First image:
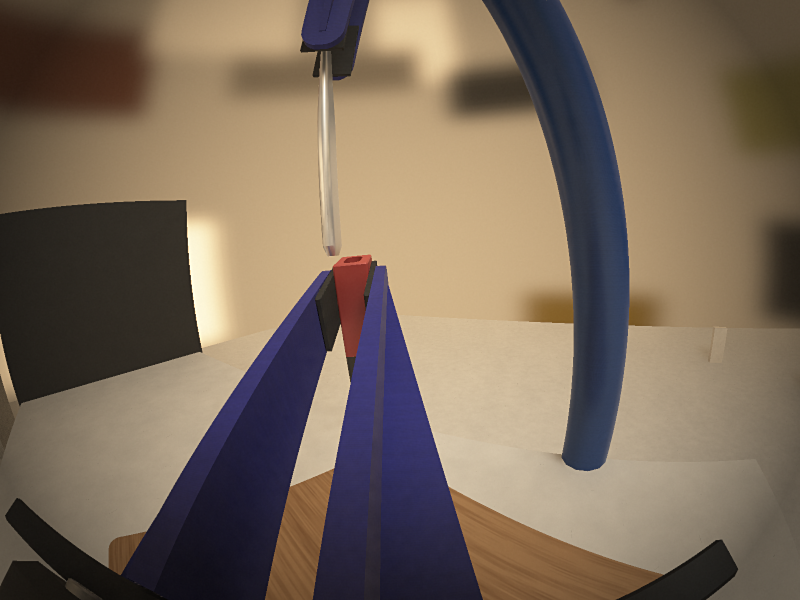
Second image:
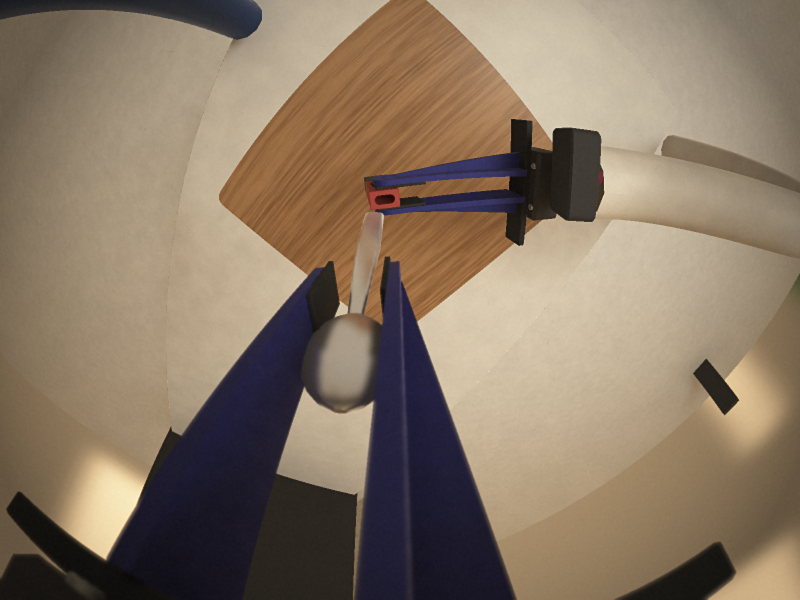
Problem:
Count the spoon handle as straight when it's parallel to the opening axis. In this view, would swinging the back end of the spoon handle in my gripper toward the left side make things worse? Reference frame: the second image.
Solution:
Yes

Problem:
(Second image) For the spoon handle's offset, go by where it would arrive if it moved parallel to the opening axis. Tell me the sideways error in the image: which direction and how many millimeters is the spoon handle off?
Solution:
Left, 10.0 mm

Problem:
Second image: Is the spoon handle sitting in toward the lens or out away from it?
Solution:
out

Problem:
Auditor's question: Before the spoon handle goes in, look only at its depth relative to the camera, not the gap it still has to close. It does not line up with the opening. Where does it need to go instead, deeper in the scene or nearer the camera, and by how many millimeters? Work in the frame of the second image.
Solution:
Nearer the camera, 6.8 mm

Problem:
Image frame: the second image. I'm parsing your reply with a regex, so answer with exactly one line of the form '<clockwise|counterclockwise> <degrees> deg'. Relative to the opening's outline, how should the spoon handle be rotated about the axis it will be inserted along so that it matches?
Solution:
counterclockwise 8 deg

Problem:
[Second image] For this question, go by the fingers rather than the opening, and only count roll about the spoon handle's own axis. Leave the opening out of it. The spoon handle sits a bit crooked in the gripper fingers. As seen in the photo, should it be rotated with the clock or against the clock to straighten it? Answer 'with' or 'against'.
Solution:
against

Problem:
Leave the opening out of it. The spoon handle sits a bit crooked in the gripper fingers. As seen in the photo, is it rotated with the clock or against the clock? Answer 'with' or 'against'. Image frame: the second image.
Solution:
with

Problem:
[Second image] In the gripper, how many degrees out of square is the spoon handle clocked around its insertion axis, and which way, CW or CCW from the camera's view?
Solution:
8° CW
